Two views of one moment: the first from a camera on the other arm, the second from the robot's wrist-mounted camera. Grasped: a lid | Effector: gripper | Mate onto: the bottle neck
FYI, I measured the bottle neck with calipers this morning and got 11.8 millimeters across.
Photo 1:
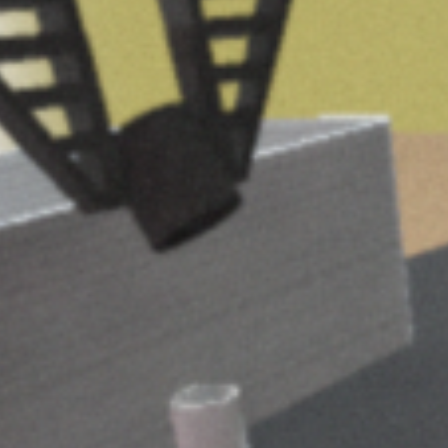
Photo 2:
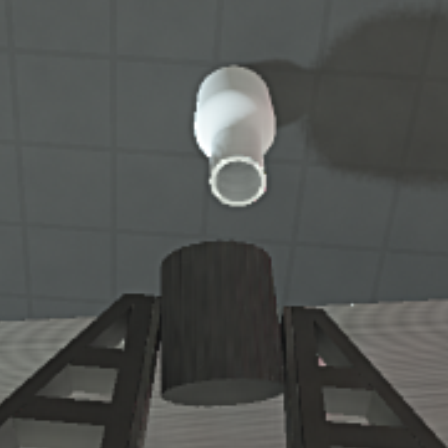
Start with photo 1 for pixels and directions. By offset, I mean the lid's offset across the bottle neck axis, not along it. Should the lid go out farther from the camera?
No
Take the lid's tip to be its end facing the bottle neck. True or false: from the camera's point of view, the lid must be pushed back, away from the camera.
False
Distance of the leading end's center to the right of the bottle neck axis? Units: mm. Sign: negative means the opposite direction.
+4
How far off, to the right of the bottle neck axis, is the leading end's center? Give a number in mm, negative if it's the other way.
+4
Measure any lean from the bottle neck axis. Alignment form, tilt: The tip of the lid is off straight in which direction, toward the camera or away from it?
The tip is off straight by 22° toward the camera.
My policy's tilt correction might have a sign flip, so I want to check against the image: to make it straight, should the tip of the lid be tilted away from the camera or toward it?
The tip should be tilted away from the camera.
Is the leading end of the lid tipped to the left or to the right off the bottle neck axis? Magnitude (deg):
right, 22 degrees
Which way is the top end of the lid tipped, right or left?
It's tipped left.
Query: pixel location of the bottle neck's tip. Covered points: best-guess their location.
(204, 394)
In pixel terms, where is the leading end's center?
(199, 226)
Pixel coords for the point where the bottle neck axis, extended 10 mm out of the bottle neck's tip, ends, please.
(194, 339)
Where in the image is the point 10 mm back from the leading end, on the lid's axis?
(167, 173)
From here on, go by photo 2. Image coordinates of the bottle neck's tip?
(238, 181)
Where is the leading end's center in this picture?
(216, 264)
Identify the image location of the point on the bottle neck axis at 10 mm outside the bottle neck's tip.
(239, 207)
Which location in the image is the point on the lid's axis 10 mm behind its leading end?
(220, 330)
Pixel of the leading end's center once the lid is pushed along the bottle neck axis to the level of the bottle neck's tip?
(217, 177)
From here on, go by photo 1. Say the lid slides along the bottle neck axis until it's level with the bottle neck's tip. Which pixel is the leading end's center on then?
(226, 387)
